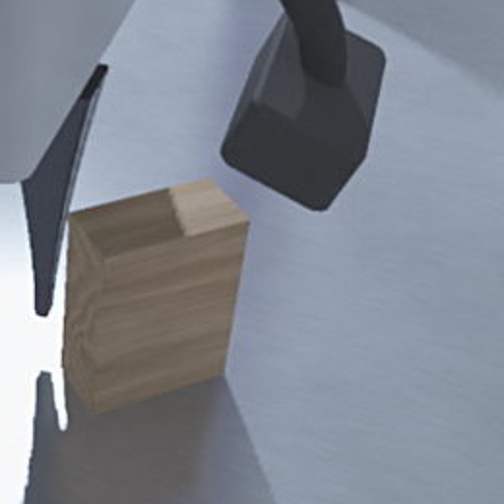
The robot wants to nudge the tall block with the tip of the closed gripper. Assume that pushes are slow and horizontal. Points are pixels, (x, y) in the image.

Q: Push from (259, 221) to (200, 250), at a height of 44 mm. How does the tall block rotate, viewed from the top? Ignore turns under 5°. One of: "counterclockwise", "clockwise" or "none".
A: none

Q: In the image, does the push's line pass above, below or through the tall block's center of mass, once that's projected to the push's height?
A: Through it

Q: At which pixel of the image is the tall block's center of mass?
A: (150, 296)

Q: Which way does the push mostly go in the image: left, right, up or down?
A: left
